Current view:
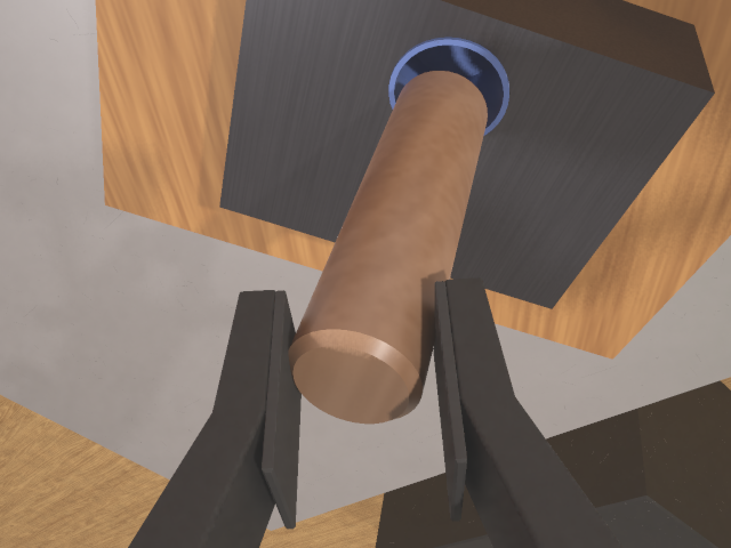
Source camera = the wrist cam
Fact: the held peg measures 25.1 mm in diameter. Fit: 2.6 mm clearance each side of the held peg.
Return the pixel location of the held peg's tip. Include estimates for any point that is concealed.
[442, 109]
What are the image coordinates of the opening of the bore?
[448, 95]
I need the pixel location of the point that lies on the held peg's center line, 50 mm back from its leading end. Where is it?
[405, 220]
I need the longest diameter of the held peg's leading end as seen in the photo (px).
76 px
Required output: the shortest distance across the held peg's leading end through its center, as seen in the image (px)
68 px
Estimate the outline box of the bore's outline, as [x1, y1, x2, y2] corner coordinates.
[394, 45, 503, 140]
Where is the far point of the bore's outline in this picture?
[440, 139]
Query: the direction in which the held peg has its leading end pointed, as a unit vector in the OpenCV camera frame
[0.24, -0.67, 0.71]
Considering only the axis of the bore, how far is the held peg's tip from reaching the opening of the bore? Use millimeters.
4.5 mm
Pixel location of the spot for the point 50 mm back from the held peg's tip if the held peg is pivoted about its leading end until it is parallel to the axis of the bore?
[421, 234]
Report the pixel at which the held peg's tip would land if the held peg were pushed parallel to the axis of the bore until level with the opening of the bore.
[444, 100]
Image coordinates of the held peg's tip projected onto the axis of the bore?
[446, 104]
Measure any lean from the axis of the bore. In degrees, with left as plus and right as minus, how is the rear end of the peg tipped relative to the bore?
+4.5°
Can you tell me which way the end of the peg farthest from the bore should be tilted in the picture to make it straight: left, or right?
Right
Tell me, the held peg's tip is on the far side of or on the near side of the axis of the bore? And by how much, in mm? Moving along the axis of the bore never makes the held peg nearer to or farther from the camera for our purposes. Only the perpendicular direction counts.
Far side, 1.9 mm
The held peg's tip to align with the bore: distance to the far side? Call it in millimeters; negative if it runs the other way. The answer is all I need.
-1.9
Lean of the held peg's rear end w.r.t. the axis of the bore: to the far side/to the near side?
Near side
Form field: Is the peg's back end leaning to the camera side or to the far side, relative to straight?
The back end leans 3.5° to the camera side.
